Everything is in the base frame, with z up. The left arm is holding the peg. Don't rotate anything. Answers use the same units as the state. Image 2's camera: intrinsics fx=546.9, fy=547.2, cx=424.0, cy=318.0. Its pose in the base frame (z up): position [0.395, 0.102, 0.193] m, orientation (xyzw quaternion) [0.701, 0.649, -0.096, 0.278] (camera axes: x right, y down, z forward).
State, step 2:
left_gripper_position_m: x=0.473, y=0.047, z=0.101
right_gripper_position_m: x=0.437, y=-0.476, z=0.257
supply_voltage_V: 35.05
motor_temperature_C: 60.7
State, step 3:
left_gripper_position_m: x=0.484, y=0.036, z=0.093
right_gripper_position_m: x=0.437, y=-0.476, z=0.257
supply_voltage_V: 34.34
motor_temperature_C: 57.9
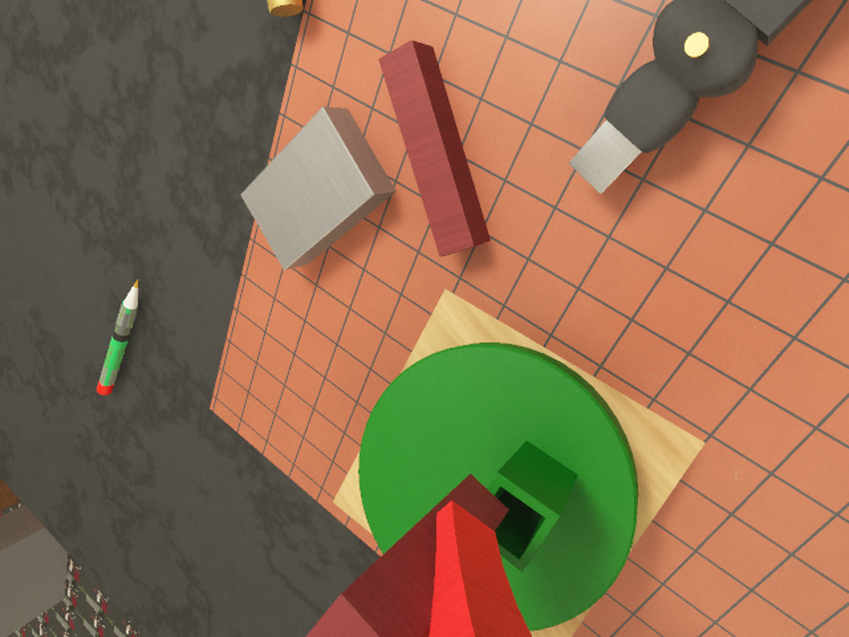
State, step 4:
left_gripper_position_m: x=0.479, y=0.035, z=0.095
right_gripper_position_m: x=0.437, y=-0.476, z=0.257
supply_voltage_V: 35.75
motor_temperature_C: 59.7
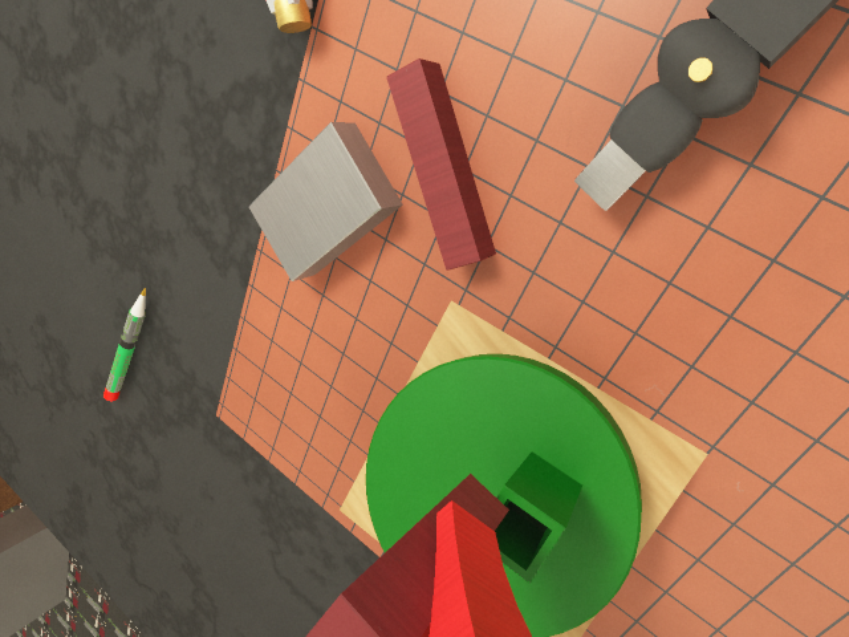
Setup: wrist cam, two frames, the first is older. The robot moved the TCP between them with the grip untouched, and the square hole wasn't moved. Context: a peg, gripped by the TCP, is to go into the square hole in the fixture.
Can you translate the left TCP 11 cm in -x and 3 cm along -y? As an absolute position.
x=0.369, y=0.005, z=0.095
